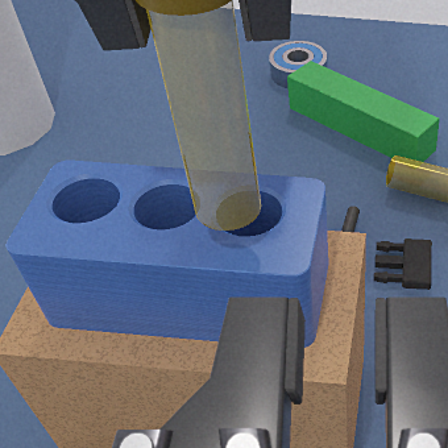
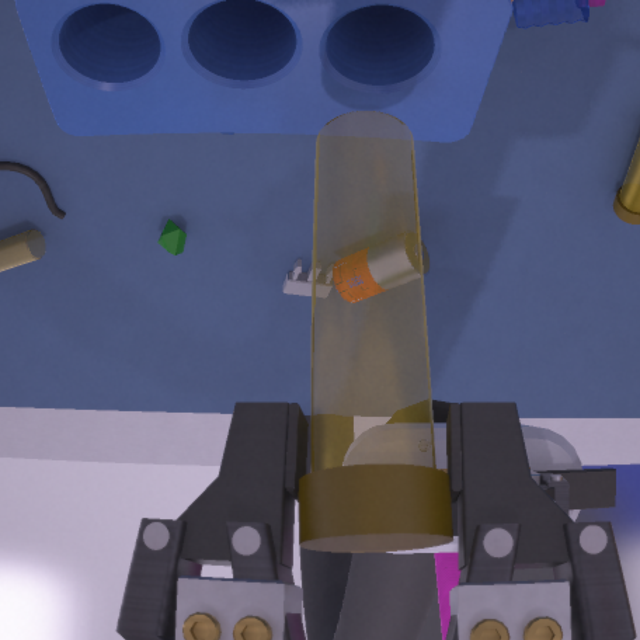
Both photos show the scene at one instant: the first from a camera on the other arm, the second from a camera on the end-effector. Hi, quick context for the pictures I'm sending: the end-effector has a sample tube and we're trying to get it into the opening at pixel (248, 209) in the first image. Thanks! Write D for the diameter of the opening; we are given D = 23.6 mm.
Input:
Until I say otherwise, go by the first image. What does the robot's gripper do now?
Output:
Move the sample tube 7 mm to the right and 13 mm away from the viewer. Then guide it straight in.
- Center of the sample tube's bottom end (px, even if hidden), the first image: [228, 209]
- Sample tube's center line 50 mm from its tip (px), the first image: [203, 76]
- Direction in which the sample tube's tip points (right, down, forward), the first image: [-0.02, 0.65, 0.76]
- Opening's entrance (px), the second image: [380, 51]
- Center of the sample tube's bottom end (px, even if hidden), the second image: [364, 140]
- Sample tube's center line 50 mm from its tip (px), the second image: [369, 348]
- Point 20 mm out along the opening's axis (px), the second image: [382, 115]
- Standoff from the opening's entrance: 14 mm
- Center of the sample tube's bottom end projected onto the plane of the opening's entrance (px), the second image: [364, 97]
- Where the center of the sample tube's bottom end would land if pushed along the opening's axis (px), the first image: [234, 239]
